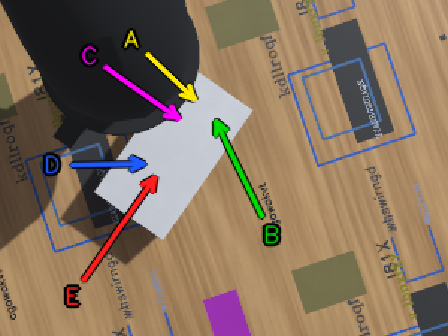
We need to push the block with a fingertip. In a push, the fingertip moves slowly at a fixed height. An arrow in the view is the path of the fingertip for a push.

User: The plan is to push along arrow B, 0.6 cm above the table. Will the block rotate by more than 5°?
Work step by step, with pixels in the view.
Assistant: The push goes from (262, 216) to (216, 121).
In the view, it goes mostly up.
The center of mass is at (172, 149).
The push's line passes right of the center of mass.
Pushing up, right of the center of mass, turns it counterclockwise.
Answer: Yes
